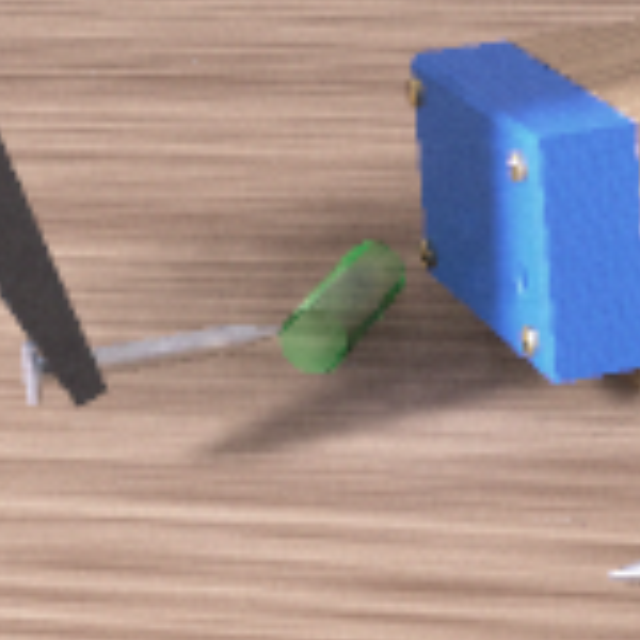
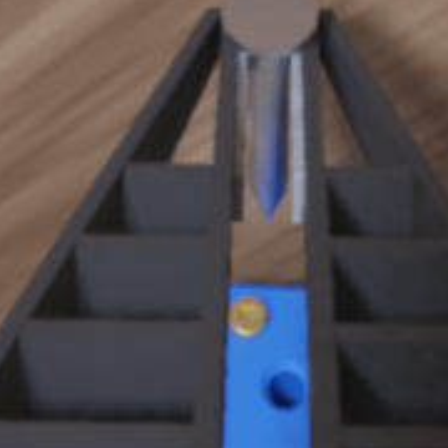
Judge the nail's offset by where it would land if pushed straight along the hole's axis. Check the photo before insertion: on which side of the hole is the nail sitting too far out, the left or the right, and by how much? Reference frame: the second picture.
The left, 2 mm

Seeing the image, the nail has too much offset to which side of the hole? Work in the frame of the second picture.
The left
